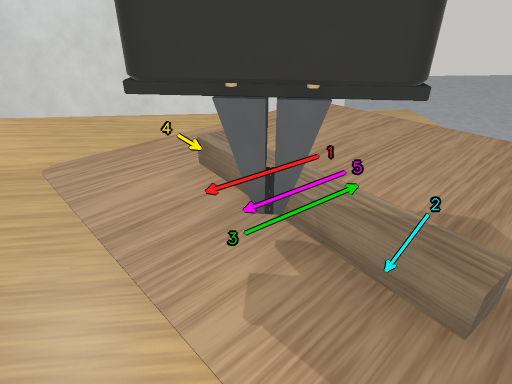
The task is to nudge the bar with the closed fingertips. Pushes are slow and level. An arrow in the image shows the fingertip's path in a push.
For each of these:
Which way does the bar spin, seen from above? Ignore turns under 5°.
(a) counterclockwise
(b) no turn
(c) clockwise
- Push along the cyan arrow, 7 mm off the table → c
